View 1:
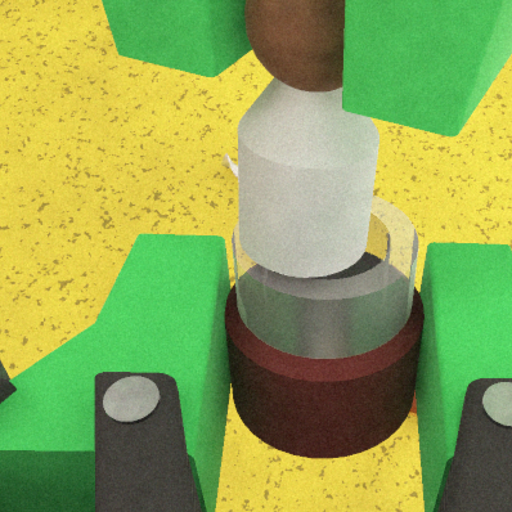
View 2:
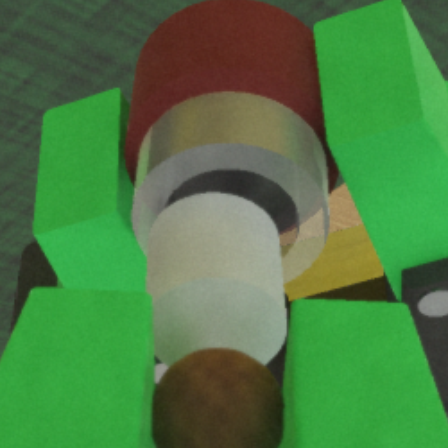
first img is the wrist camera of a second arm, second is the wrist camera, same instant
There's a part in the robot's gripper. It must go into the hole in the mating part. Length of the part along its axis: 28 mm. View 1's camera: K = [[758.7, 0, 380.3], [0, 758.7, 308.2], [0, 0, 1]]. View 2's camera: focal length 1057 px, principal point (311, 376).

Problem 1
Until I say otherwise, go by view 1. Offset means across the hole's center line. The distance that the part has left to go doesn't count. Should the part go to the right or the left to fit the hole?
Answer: It should go to the right.
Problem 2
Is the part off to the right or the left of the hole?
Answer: It's off to the left.
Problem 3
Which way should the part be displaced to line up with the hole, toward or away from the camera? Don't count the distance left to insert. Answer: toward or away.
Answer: away
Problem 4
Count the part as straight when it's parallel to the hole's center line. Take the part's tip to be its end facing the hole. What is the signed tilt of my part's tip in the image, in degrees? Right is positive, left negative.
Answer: -3°
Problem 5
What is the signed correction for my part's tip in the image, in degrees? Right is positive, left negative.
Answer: 3°
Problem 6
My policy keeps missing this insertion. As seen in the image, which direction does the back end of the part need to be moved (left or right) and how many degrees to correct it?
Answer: Left, 3 degrees
